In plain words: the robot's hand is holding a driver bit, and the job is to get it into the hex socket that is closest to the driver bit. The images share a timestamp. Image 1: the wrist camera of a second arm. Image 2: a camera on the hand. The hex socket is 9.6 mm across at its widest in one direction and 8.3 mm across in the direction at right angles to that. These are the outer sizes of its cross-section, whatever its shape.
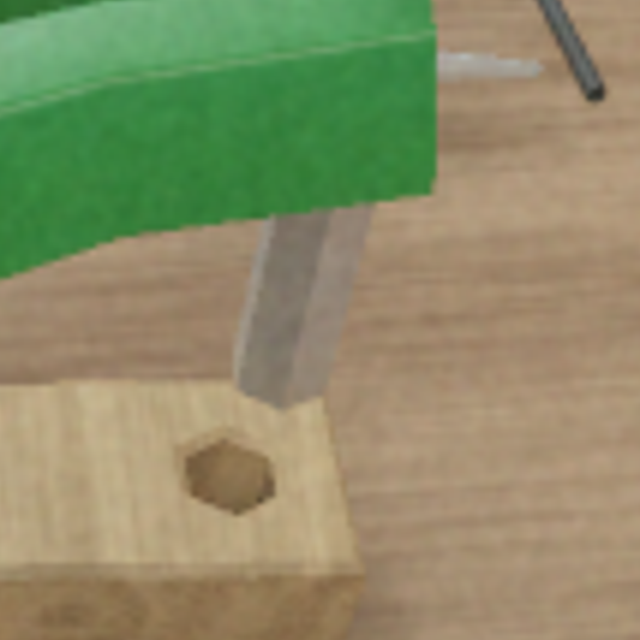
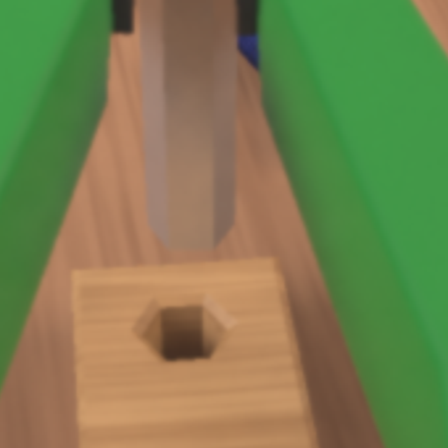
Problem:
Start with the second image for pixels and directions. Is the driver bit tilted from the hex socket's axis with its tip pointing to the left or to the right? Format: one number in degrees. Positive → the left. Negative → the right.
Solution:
0.0

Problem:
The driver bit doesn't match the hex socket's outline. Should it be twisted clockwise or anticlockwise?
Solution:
anticlockwise

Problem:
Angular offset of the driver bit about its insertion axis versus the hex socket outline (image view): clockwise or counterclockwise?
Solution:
clockwise
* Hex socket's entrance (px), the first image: (231, 470)
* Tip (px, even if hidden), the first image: (277, 378)
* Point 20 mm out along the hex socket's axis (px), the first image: (265, 327)
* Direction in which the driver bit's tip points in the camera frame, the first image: [-0.03, 0.64, 0.77]
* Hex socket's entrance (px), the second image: (184, 326)
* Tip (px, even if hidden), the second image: (191, 227)
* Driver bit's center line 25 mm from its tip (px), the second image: (188, 47)
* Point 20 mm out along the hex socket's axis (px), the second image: (181, 203)
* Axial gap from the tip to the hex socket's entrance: 14.4 mm
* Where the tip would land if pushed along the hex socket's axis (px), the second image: (192, 314)
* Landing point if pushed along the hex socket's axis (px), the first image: (252, 479)

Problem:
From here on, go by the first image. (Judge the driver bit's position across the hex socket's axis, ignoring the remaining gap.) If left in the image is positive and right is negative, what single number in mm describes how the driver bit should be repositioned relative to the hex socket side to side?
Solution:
+2.1 mm

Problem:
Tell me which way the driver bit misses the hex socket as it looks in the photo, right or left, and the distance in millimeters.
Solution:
Right, 2.1 millimeters
